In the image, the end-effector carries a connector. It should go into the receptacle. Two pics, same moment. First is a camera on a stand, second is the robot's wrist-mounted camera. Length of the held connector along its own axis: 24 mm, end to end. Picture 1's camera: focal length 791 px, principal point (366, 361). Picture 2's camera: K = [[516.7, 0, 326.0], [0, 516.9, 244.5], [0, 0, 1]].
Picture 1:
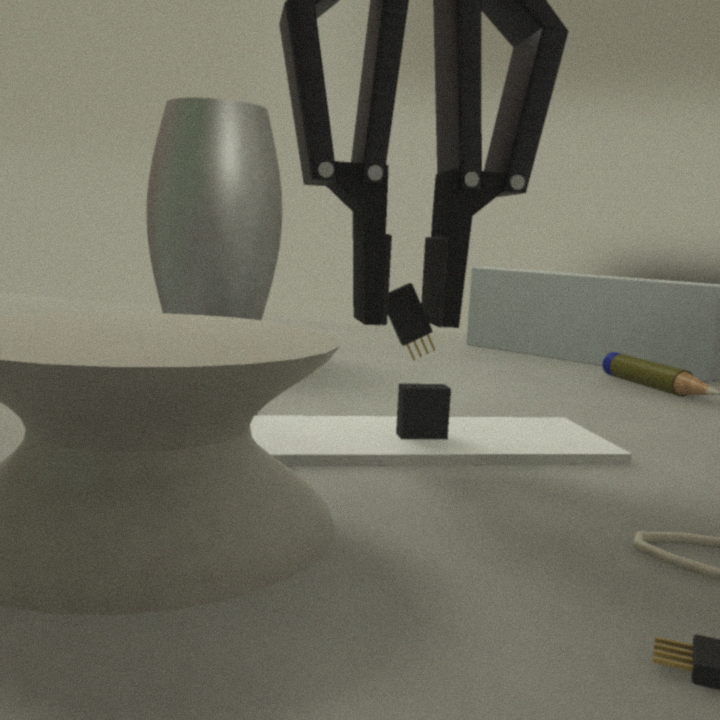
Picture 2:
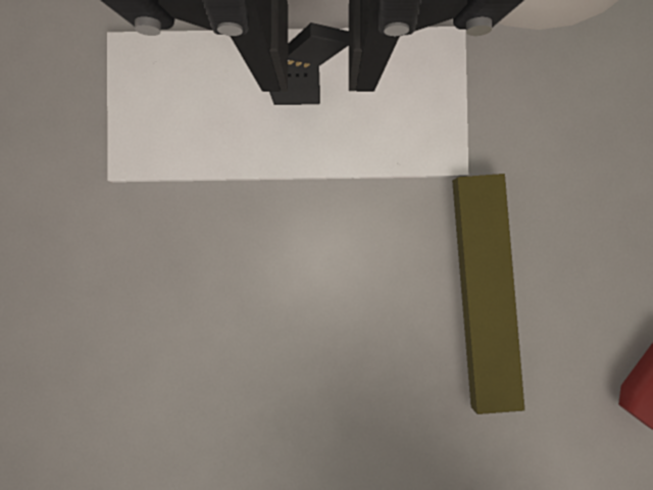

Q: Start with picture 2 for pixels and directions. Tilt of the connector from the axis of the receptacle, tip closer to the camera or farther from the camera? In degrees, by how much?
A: Farther, 6°
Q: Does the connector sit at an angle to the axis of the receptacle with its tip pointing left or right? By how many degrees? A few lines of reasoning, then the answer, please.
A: Tip at (293, 63)
20 mm back along its center line: (323, 39)
If it were straight, that would be at (287, 34)
The difference has a component of 34.6 px right
At about 3.88 px/mm, that's 34.6 / 3.88 = 8.9 mm
Its top leans asin(8.9 / 20) = 26° that way, so its tip points left
Final answer: Left, 26°
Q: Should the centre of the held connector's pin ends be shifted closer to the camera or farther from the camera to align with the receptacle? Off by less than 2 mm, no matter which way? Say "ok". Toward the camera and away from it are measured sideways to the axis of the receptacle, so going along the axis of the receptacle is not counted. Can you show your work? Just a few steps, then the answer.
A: Picture 2: tip at (293, 63), receptacle at (293, 74)
Picture 1: tip at (424, 355), receptacle at (424, 386)
Let g be the gap along the axis, d the offset away from picture 2's camera, and s the offset to the right in picture 2
s ≈ 0.6 mm
In picture 2 it looks 3.0 mm out along the axis: 0.34 g + 0.94 d = 3.0
In picture 1 it looks 10.4 mm out along the axis: 0.98 g - 0.16 d - 0.08 s = 10.4
Solving: g = 10.6 mm, d = -0.6 mm
Final answer: ok
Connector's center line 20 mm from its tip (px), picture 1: (400, 301)
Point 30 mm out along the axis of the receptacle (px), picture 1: (430, 297)
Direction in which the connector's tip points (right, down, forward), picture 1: [0.41, 0.89, 0.20]
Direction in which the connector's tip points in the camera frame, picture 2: [-0.45, 0.00, 0.89]
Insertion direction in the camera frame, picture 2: [0.00, 0.02, 1.00]
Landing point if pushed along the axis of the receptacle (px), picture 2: (295, 76)
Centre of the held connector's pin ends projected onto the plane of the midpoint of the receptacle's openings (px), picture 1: (422, 385)
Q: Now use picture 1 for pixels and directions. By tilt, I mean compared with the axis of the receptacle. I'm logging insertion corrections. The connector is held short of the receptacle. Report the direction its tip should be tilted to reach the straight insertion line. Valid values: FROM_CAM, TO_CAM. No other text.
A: TO_CAM
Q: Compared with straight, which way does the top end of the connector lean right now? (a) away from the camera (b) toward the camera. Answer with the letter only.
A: b
